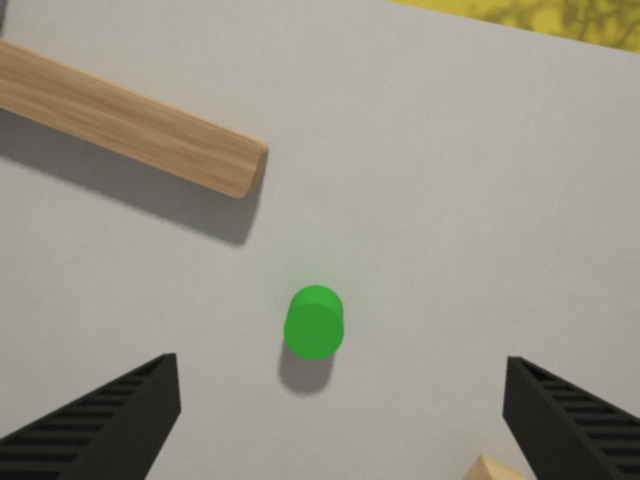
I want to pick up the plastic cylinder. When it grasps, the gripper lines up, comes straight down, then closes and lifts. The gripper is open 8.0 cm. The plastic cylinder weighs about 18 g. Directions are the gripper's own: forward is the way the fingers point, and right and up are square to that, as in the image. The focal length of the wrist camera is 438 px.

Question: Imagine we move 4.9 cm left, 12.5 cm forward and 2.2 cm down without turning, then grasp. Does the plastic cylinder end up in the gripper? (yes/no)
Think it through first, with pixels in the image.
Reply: Open fingertips: (175, 294) and (322, 295)
Their height above the table: 0.8 cm
Way in: a finger hits the plastic cylinder at (326, 306).
Answer: no
